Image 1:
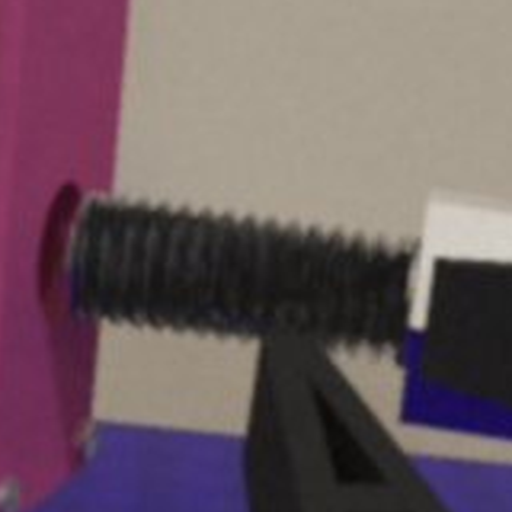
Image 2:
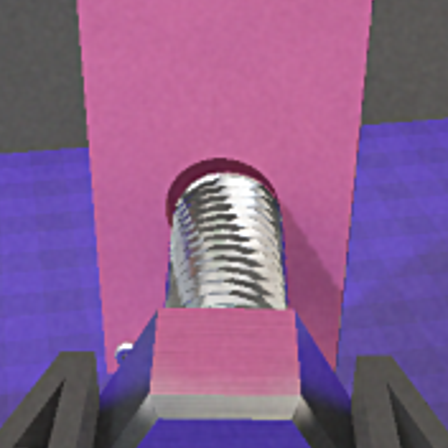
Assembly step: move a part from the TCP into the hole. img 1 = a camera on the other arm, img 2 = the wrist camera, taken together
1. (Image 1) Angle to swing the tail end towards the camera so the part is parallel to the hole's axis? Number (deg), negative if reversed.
4
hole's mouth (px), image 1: (62, 251)
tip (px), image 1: (79, 254)
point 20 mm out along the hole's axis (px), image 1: (192, 270)
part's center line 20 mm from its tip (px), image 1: (211, 273)
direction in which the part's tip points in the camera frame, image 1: [-0.94, -0.15, 0.30]
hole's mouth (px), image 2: (222, 210)
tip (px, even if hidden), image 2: (227, 219)
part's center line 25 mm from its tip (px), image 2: (226, 297)
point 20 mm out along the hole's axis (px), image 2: (212, 270)
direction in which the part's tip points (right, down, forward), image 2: [0.02, -0.64, 0.77]
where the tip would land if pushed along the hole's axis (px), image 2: (228, 212)
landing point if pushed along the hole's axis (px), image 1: (64, 252)
